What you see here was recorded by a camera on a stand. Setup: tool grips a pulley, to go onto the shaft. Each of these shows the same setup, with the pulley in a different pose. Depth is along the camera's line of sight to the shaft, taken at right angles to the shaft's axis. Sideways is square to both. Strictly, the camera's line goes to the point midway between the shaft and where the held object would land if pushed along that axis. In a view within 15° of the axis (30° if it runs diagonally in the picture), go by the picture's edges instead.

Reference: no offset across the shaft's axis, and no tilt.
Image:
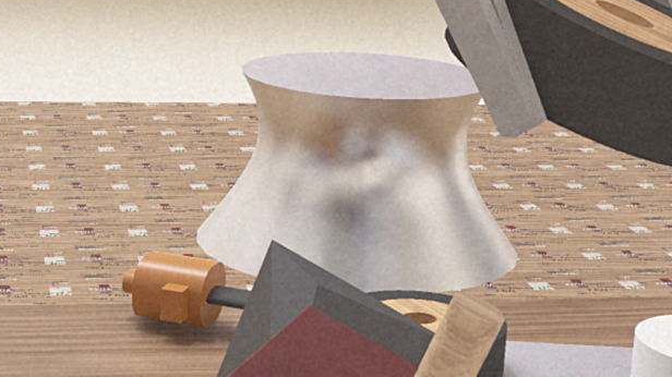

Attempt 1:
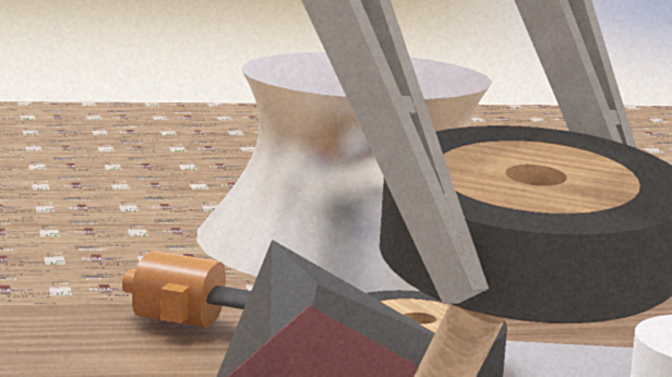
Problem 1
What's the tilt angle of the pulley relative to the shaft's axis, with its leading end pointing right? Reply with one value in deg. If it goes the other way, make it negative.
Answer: +19
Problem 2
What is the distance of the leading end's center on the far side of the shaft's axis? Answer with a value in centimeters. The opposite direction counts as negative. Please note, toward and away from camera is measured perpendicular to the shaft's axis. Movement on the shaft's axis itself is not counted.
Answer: -0.23
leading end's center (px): [527, 259]
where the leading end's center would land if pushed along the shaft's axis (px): [496, 322]
